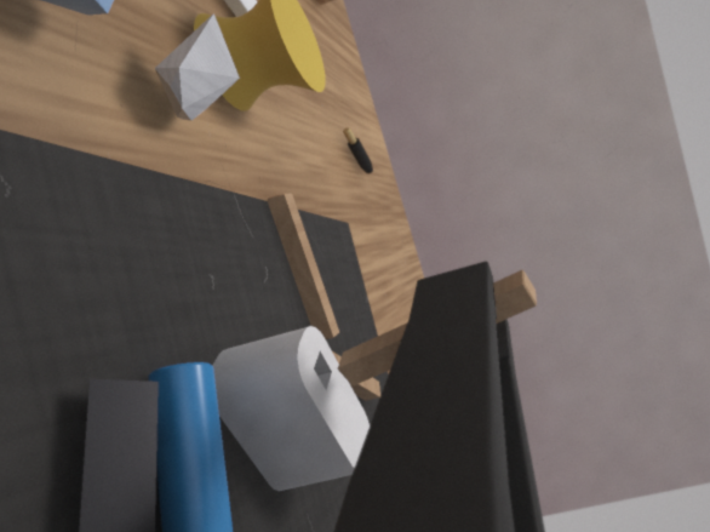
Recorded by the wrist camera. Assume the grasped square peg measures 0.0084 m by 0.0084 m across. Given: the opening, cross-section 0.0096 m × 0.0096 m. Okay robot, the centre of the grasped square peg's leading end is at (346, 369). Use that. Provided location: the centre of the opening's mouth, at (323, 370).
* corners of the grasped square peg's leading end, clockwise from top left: (342, 354), (355, 369), (350, 384), (337, 369)
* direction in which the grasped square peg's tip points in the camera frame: [-0.86, 0.40, 0.30]
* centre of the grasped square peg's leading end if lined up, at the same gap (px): (342, 365)
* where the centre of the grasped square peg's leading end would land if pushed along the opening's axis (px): (327, 374)
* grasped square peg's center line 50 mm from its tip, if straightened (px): (492, 332)
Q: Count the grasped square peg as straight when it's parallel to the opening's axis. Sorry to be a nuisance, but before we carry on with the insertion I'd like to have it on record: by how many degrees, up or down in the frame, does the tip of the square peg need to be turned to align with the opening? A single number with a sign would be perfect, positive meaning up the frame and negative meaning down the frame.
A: +9°
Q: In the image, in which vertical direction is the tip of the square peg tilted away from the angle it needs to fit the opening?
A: Down
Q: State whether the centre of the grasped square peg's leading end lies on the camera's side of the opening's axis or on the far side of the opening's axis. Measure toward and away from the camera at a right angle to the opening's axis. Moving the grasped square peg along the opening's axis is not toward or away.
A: far side
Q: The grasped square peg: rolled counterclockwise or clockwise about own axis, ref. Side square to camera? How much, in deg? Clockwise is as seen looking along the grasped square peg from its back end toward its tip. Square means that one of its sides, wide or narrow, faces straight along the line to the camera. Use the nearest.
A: counterclockwise, 30°
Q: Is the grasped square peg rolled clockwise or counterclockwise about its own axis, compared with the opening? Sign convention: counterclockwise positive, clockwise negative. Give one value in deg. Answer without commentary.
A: 0
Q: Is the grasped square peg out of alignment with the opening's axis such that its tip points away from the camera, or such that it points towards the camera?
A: away
